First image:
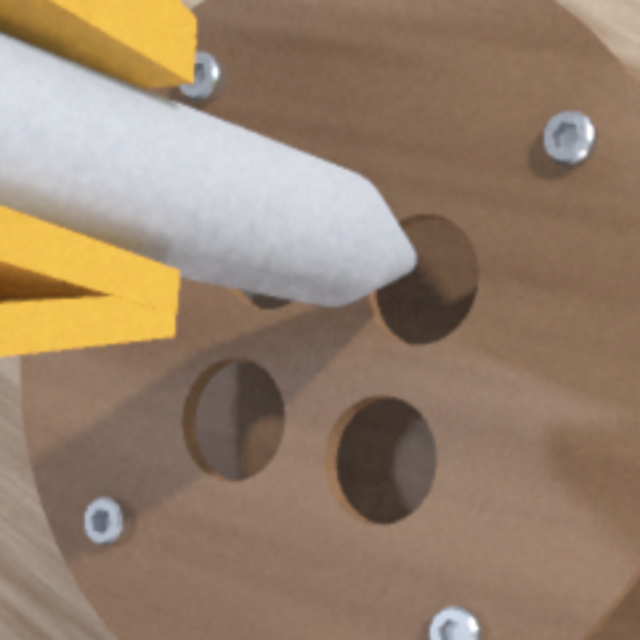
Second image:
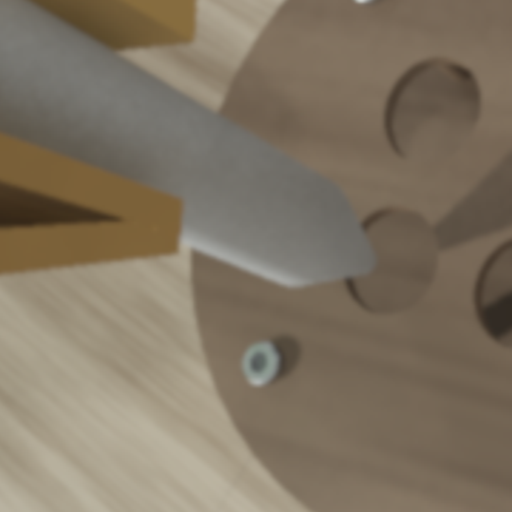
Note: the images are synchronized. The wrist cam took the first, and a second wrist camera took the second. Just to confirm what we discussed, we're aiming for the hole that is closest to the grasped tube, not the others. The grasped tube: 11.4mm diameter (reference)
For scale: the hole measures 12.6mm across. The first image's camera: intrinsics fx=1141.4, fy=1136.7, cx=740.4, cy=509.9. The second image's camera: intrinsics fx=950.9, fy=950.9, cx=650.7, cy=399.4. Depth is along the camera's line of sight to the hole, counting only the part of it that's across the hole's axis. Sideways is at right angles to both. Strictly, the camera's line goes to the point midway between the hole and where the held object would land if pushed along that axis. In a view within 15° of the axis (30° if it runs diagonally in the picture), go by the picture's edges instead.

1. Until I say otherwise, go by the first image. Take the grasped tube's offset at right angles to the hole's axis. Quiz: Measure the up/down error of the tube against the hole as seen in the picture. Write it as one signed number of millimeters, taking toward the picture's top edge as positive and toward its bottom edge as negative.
+1.2 mm

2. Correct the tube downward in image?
Yes

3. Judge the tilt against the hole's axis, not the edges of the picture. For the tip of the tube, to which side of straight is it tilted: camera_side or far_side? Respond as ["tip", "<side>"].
["tip", "far_side"]

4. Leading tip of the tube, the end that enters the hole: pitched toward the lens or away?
Away

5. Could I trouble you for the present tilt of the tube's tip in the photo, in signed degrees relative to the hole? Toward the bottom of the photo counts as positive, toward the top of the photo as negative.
-3°

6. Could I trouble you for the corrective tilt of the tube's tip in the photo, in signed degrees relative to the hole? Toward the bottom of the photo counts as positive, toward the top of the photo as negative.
+3°

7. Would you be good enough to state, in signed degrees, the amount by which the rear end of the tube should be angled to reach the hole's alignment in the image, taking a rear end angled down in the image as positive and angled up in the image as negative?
-3°
